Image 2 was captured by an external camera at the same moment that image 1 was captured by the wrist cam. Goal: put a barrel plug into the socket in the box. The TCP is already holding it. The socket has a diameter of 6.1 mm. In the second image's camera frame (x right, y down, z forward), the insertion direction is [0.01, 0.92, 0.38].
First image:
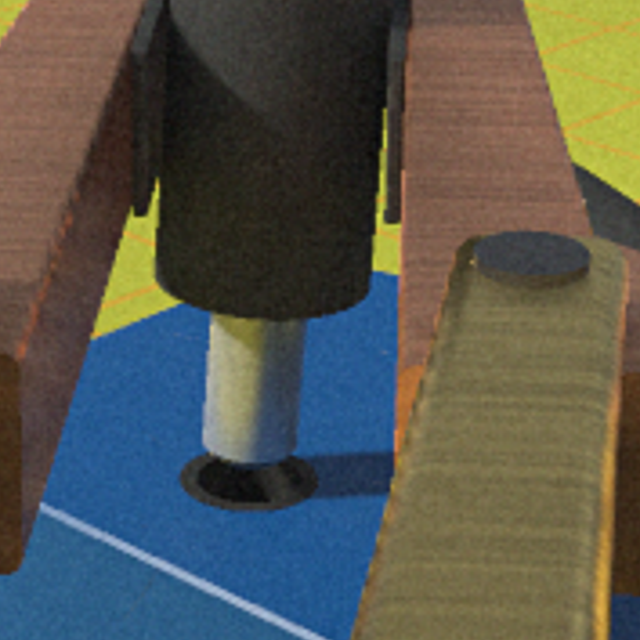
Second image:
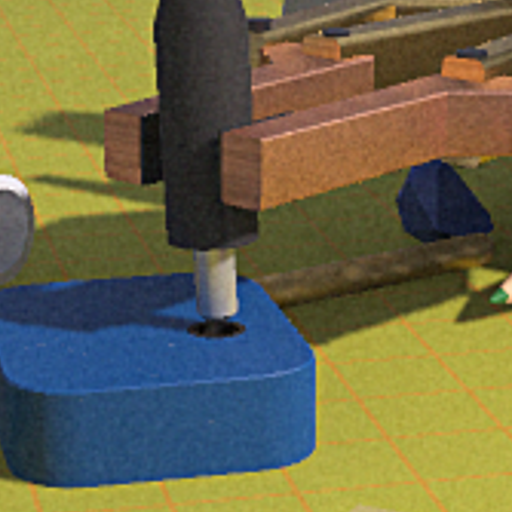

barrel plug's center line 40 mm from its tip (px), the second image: x=200, y=19
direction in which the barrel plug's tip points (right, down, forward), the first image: [-0.08, 0.96, 0.26]

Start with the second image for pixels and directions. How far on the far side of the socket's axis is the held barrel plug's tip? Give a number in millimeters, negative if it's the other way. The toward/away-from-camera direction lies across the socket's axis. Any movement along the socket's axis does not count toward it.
0.2
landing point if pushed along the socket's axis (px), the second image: x=217, y=328
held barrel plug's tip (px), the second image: x=217, y=317
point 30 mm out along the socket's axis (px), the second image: x=212, y=110
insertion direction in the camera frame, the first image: [-0.05, 0.96, 0.28]
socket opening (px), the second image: x=216, y=329

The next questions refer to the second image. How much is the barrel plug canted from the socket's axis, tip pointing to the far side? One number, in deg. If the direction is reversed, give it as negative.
0
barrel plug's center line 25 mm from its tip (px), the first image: x=279, y=42
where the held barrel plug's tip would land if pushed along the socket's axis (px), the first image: x=248, y=480
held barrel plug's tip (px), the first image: x=249, y=454
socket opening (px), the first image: x=248, y=479
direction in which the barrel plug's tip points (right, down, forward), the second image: [0.05, 0.93, 0.38]

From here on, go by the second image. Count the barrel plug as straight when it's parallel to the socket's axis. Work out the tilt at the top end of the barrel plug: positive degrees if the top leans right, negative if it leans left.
-2°

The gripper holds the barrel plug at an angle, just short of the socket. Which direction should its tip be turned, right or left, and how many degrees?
Left, 2 degrees

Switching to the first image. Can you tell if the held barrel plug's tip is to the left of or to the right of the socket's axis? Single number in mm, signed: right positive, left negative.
0.0

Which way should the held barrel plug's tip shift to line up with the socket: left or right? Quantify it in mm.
0.0 mm
